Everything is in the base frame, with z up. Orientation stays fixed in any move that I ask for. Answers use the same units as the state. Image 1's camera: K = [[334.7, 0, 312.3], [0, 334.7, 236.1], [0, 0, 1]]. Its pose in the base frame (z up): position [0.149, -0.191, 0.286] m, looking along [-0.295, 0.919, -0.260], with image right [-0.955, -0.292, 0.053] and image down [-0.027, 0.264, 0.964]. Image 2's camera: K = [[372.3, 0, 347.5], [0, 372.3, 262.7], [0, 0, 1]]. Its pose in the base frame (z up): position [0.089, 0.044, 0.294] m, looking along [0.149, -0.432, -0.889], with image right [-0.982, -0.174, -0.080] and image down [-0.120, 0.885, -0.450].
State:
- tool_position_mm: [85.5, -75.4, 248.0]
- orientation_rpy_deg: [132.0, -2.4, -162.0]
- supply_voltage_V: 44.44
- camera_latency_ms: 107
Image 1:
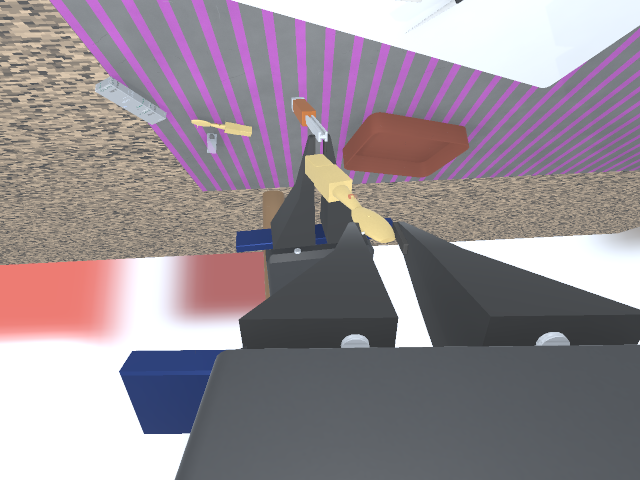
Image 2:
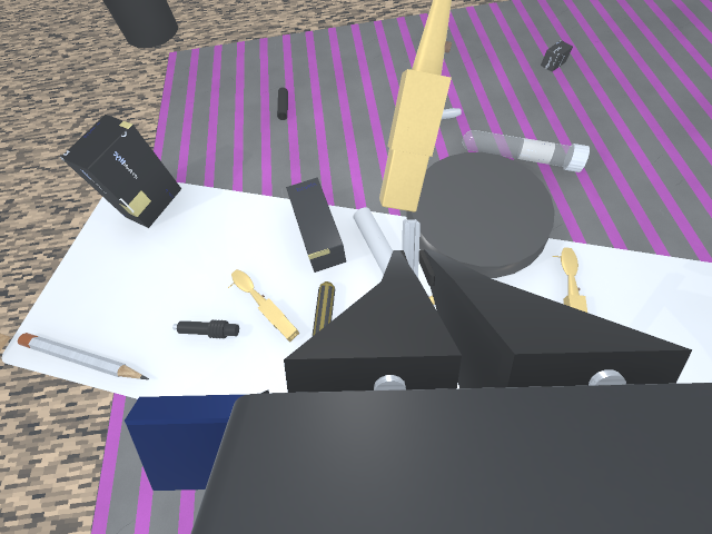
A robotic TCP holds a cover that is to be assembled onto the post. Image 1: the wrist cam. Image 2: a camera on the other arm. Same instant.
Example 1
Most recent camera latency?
107 ms
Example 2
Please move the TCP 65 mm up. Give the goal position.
[85.5, -75.4, 313.0]
